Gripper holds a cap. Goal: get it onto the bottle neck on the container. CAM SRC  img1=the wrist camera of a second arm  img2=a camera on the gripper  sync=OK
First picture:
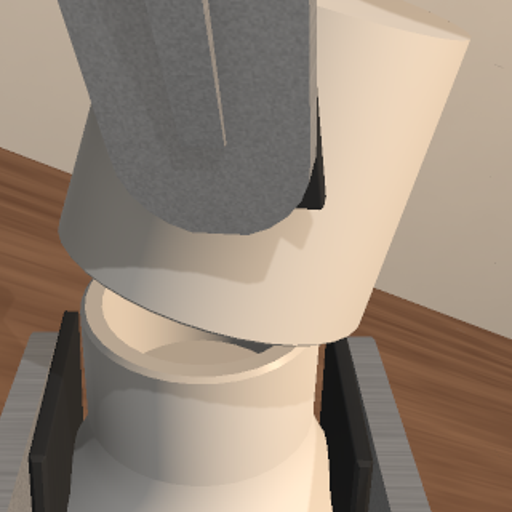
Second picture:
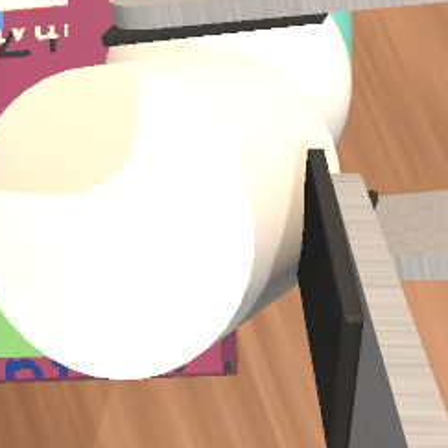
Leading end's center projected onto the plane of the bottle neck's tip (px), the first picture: (210, 314)
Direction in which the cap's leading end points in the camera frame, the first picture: [-0.29, 0.88, 0.37]
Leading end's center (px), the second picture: (215, 181)
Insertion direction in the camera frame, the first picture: [-0.01, 0.80, 0.60]
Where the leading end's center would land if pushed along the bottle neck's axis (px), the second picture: (219, 162)
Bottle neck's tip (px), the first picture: (201, 300)
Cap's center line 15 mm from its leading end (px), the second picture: (156, 204)
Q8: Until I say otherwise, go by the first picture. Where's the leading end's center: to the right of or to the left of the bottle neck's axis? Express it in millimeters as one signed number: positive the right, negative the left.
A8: +0.9
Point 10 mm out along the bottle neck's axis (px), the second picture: (192, 210)
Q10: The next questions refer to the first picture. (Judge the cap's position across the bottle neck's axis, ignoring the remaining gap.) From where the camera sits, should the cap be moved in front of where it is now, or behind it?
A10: behind
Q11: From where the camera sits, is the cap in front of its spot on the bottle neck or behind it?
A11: in front
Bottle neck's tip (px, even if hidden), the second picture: (202, 172)
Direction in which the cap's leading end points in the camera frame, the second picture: [0.38, -0.12, 0.92]
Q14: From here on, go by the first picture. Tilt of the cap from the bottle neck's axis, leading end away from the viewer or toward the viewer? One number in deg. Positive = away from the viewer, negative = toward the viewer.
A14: -14
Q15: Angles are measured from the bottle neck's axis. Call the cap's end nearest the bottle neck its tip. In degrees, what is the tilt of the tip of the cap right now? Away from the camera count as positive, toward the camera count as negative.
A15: -14°
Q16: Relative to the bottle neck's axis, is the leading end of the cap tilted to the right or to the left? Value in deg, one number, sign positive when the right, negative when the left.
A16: -16
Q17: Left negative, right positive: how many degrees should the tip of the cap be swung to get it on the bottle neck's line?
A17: 16°
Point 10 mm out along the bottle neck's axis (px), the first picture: (201, 209)
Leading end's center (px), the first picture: (211, 268)
